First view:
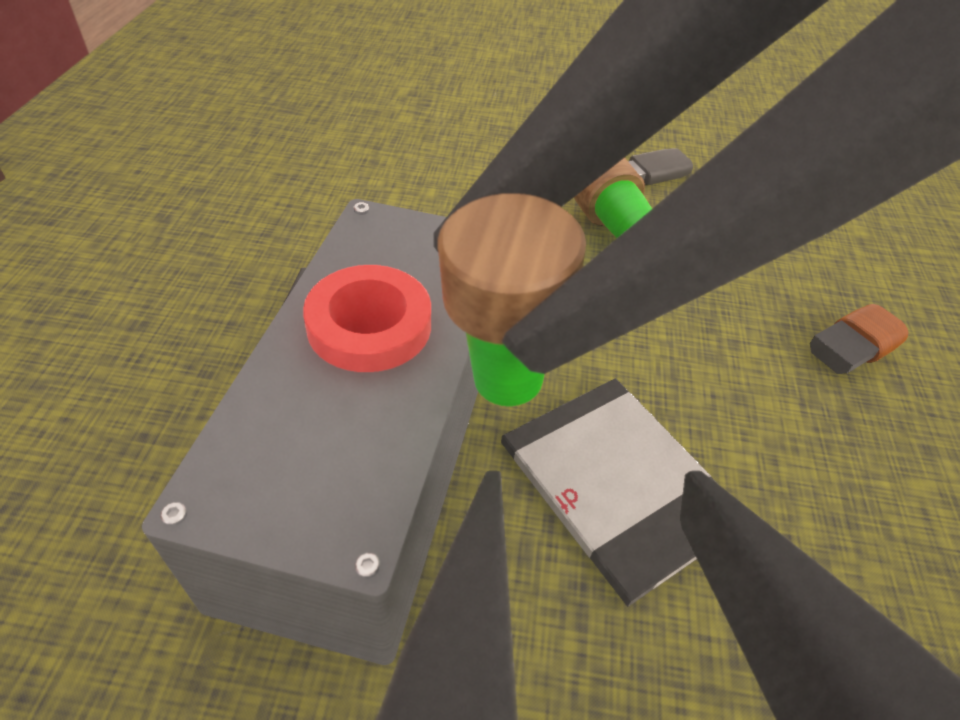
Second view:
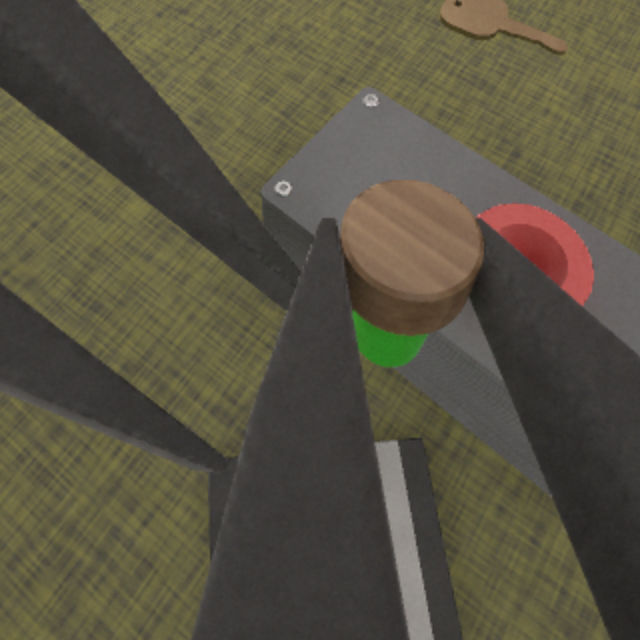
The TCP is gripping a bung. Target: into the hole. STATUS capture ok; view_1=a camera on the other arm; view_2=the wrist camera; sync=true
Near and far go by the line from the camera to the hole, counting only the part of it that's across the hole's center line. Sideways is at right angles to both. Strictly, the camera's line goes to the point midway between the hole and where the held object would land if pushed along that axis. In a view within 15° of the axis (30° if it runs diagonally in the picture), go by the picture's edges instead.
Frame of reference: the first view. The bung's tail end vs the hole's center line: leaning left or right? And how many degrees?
5° left
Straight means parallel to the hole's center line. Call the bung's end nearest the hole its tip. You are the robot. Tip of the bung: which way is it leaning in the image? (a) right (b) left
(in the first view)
a
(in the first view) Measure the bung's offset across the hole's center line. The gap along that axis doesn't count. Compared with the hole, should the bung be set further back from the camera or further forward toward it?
Further back
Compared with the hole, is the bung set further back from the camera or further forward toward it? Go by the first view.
Further forward
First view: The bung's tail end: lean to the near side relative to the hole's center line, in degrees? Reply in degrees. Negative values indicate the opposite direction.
2
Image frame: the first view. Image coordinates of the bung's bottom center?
(508, 378)
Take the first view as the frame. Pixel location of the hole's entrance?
(367, 305)
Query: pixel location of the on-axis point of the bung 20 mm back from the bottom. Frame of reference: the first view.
(509, 323)
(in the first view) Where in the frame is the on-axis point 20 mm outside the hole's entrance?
(362, 247)
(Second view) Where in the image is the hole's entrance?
(527, 258)
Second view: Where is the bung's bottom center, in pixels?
(387, 333)
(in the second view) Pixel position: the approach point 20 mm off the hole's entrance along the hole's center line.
(550, 223)
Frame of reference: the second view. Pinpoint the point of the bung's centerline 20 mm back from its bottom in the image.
(397, 293)
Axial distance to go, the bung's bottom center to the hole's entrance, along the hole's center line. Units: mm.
3 mm
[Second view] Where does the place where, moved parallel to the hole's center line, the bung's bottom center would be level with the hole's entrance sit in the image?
(385, 337)
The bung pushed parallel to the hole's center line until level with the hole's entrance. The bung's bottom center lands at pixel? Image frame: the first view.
(507, 385)
